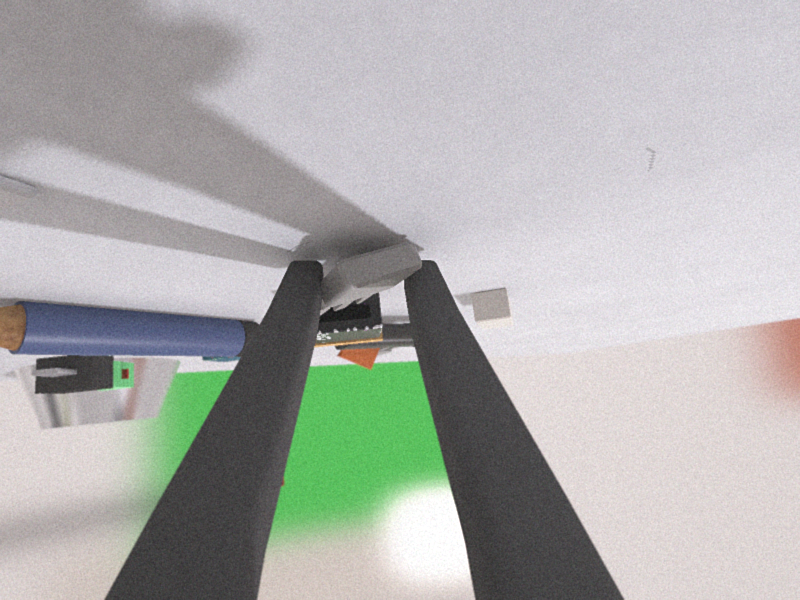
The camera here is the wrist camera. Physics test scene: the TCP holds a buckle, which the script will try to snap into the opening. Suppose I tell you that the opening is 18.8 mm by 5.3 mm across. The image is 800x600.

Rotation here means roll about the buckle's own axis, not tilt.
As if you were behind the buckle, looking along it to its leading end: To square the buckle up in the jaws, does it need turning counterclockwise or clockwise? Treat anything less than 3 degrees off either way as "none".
Clockwise
